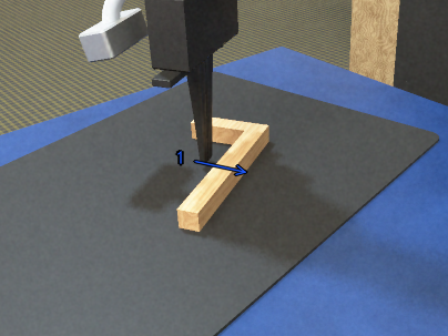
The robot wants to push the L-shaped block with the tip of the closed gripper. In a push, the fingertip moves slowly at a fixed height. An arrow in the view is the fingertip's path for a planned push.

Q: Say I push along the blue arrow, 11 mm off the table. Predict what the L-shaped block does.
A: It slides, and turns counterclockwise by about 15° (seen from above).
